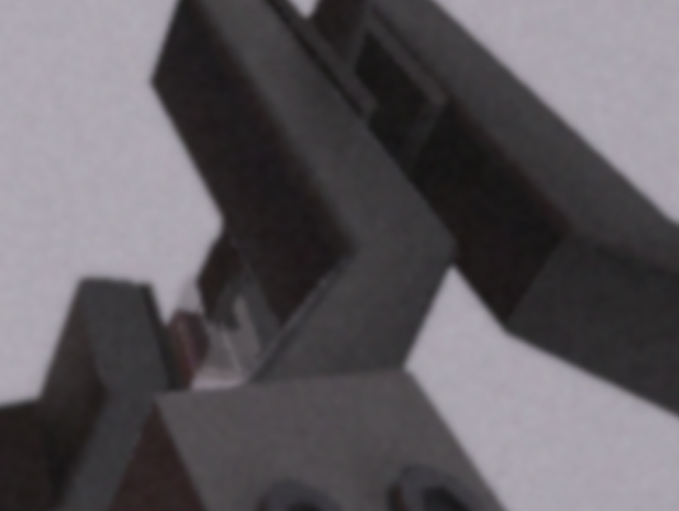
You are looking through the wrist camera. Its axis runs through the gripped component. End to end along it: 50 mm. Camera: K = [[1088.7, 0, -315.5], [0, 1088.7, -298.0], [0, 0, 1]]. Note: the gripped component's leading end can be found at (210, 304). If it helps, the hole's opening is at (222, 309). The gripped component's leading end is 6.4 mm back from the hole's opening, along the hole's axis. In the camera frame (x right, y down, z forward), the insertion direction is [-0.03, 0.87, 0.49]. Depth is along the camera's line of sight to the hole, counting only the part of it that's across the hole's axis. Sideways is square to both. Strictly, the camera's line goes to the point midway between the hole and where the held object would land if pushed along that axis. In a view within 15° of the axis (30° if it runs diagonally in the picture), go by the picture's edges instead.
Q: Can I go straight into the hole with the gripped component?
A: Not yet. Twist the gripped component 2 degrees anticlockwise, as seen from its rear end. Shift the gripped component 1.3 mm to the right and 5.7 mm further from the camera. Then guide it straight in.
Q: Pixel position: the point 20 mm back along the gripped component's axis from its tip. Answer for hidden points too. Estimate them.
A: (263, 188)
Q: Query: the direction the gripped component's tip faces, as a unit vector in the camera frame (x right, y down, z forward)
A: [-0.03, 0.87, 0.50]
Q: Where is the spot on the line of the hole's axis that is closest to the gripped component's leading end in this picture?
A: (238, 275)
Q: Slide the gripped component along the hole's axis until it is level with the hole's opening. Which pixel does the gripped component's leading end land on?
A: (195, 338)
